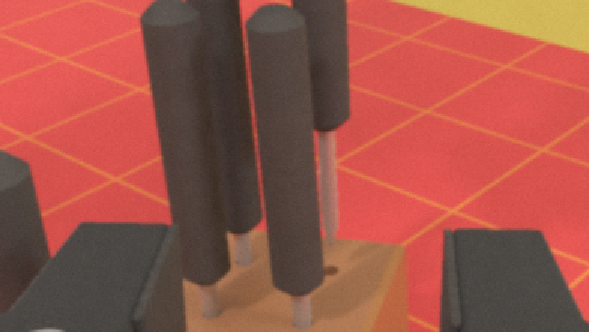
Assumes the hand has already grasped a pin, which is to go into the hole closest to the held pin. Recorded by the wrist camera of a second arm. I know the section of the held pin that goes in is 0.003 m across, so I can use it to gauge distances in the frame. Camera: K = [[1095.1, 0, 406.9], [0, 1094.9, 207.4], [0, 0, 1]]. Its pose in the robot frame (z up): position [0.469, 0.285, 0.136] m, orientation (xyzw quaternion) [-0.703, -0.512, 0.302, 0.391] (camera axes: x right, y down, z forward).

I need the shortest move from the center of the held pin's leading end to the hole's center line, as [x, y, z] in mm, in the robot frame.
[-0.4, -0.5, 0.0]

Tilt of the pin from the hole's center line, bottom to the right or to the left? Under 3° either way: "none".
none

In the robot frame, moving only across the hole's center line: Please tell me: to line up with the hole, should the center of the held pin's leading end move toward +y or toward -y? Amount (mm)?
-y, 0.5 mm

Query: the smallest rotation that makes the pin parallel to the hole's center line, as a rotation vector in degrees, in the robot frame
[1, -1, 0]

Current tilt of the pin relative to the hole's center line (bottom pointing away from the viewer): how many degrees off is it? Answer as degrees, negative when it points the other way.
1

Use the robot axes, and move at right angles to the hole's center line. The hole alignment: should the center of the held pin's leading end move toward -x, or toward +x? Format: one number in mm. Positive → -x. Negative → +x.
0.4
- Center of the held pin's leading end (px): (331, 246)
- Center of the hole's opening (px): (329, 270)
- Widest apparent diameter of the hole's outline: 18 px
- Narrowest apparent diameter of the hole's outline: 10 px
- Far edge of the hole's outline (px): (329, 265)
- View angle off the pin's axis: 56°
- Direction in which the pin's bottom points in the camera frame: [0.00, 0.85, 0.53]
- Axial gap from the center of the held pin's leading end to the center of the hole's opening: 5.5 mm
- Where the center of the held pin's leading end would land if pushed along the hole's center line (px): (332, 271)
